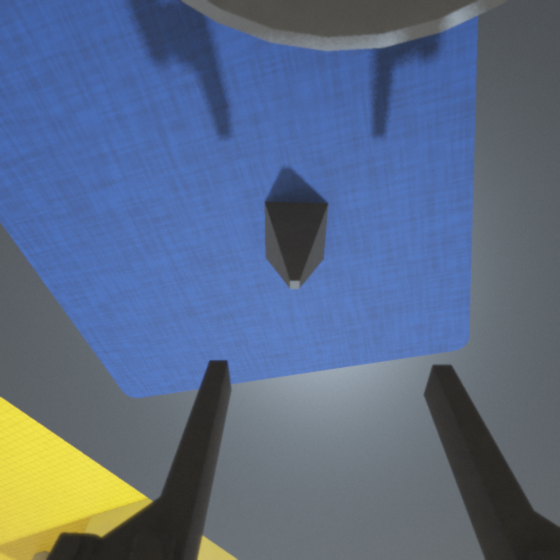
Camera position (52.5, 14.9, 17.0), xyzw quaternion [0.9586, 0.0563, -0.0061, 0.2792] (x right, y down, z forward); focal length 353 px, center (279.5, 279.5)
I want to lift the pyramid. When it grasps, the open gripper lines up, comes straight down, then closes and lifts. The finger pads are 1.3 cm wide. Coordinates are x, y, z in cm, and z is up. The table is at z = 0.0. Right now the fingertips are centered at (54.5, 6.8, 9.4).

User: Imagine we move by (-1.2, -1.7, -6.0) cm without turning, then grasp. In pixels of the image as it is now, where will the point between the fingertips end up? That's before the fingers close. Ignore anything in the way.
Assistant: (286, 302)

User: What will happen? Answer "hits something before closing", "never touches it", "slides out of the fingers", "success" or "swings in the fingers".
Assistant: never touches it

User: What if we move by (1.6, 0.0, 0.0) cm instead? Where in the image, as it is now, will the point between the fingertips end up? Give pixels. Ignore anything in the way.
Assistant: (380, 383)

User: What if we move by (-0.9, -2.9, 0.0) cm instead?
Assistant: (287, 432)

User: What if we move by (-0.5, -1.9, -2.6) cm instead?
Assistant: (301, 360)

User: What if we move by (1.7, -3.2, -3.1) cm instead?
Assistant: (347, 379)
